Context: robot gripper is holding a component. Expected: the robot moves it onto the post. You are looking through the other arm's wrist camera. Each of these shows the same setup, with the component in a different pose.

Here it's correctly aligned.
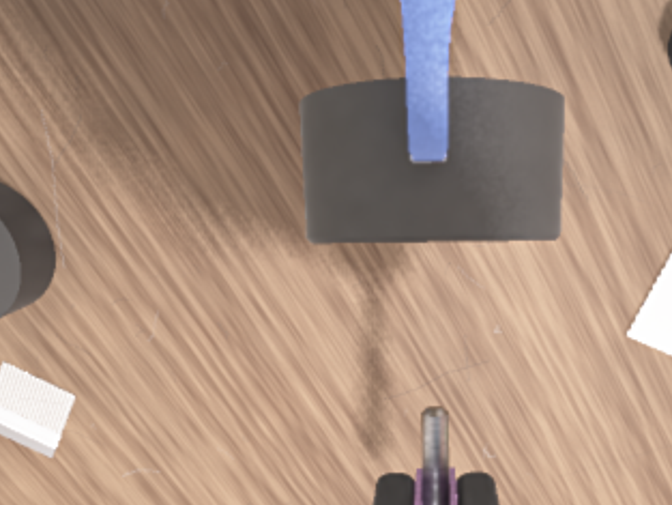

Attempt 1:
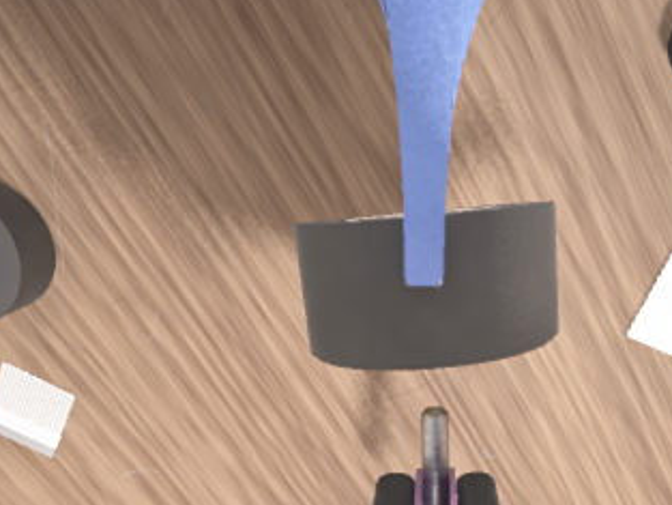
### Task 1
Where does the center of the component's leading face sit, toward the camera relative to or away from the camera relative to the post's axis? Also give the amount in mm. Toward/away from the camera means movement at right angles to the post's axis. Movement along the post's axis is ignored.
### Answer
Toward, 1.9 mm
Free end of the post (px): (435, 407)
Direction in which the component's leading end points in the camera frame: [0.08, 0.95, 0.30]

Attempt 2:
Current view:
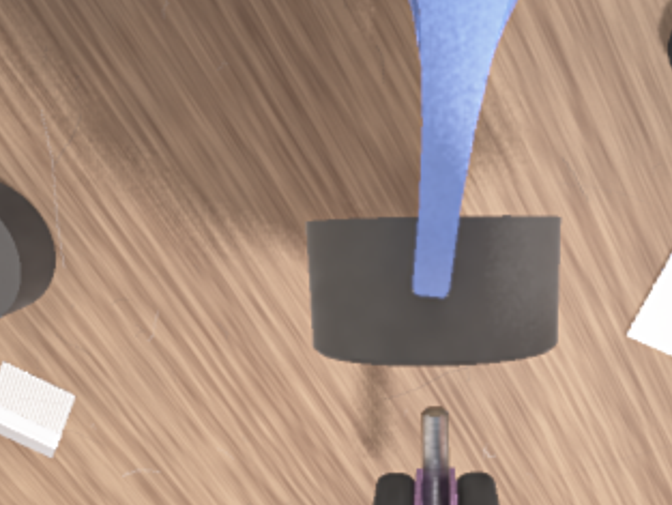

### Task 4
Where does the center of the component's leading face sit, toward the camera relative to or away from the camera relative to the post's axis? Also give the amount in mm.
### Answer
Away, 0.2 mm
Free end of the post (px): (435, 407)
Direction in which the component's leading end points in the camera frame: [0.02, 0.97, 0.24]

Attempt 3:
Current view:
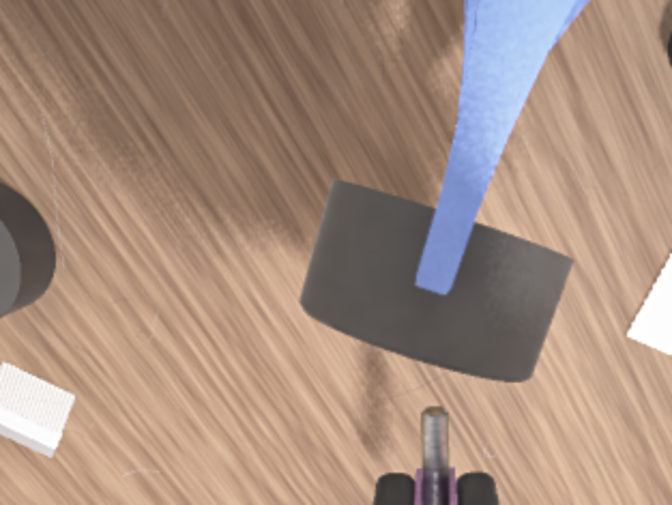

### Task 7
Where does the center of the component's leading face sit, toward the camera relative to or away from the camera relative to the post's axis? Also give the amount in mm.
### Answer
Away, 0.3 mm
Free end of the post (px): (435, 407)
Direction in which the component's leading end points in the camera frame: [-0.31, 0.93, 0.22]

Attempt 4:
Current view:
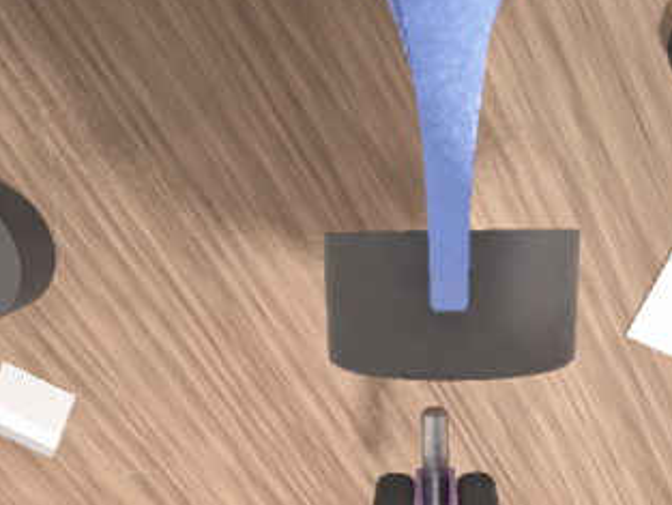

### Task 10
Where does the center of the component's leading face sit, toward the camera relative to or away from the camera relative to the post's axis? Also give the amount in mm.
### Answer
Toward, 1.3 mm
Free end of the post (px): (435, 407)
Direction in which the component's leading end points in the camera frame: [0.01, 0.97, 0.24]

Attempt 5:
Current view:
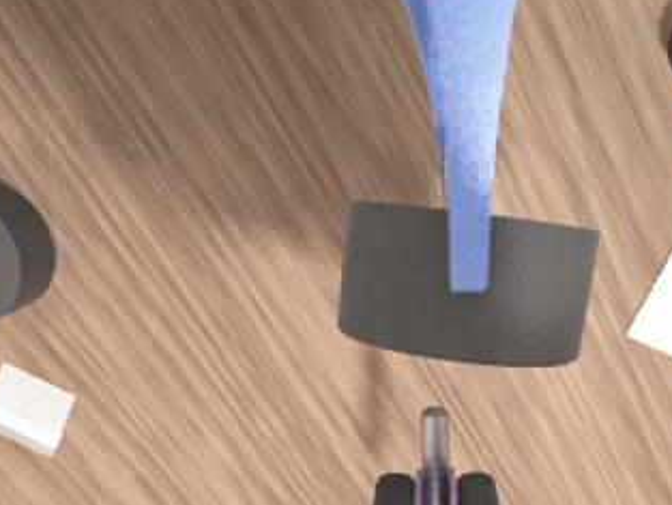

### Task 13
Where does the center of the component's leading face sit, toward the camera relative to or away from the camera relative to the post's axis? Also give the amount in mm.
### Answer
Away, 0.4 mm
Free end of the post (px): (435, 407)
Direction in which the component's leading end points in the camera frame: [-0.12, 0.96, 0.25]

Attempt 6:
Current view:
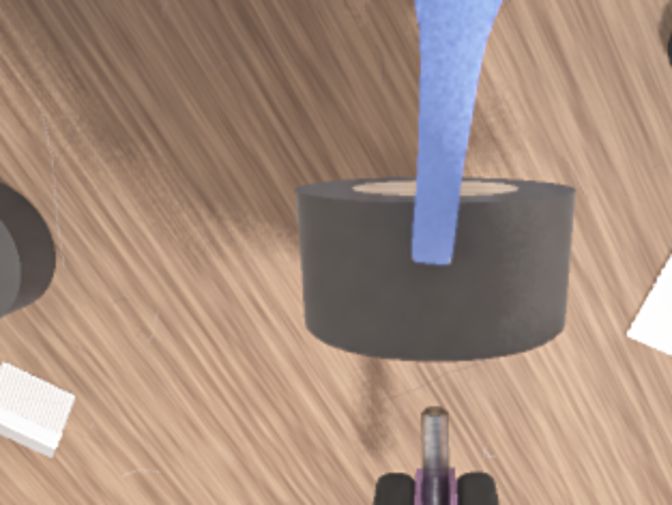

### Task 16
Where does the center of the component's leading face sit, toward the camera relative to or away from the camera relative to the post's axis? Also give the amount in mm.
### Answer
Toward, 5.8 mm
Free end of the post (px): (435, 407)
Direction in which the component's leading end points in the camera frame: [0.00, 0.92, 0.39]

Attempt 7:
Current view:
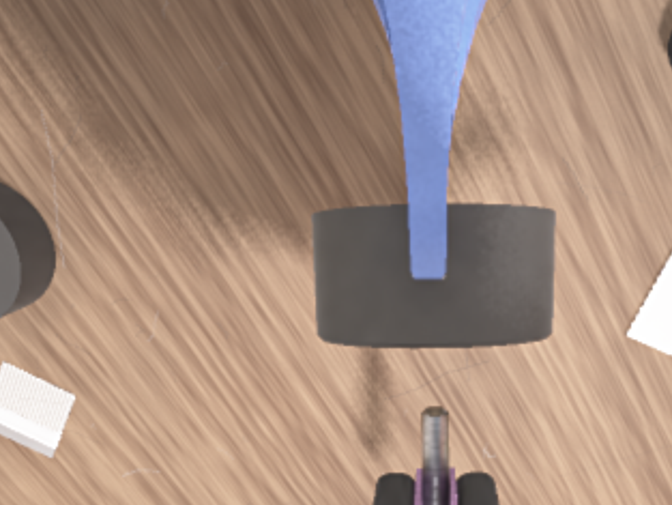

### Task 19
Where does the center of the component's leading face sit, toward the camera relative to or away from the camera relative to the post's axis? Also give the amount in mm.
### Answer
Away, 4.7 mm
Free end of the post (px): (435, 407)
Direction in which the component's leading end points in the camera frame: [0.01, 0.98, 0.20]
